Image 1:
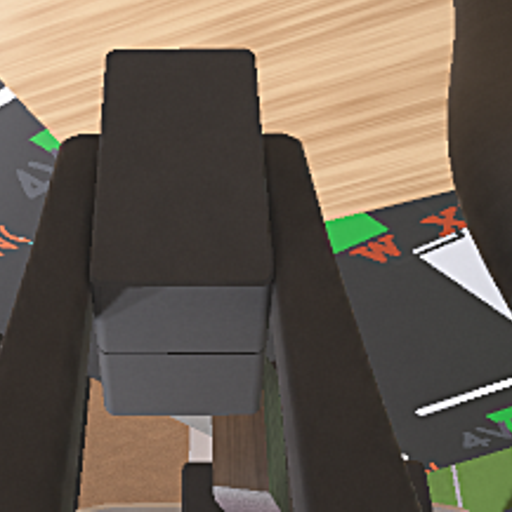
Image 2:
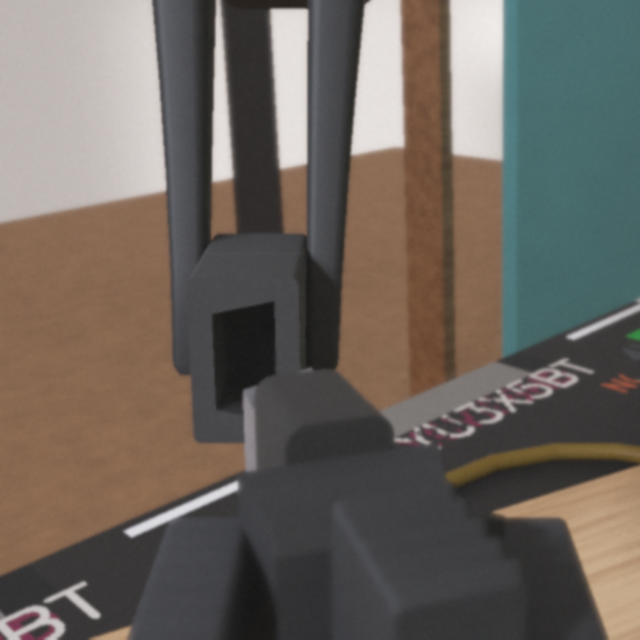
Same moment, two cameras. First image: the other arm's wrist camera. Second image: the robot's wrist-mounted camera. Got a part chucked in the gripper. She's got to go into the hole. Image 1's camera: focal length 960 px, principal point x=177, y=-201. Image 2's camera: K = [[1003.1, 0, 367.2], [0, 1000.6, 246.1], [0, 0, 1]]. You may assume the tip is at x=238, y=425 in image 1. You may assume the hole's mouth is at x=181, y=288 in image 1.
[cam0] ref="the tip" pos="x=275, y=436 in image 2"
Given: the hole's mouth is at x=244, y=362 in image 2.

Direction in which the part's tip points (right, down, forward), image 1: [-0.32, -0.77, -0.55]
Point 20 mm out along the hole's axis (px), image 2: x=224, y=426
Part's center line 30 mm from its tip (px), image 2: x=361, y=589
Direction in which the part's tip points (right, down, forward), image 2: [-0.32, -0.24, 0.92]
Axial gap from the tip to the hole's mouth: 27.5 mm
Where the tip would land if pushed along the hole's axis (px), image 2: x=293, y=346
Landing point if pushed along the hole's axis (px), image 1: x=246, y=311
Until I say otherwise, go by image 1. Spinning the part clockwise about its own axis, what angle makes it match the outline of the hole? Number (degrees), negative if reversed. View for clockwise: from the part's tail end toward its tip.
0
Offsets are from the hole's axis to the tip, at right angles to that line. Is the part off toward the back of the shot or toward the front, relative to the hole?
Toward the front
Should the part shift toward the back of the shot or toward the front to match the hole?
Toward the back
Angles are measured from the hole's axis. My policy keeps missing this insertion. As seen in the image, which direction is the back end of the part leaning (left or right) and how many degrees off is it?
Right, 19 degrees
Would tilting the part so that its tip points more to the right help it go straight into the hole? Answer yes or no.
yes
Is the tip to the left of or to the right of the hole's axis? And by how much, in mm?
Right, 6.8 mm
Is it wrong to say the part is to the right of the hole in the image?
No
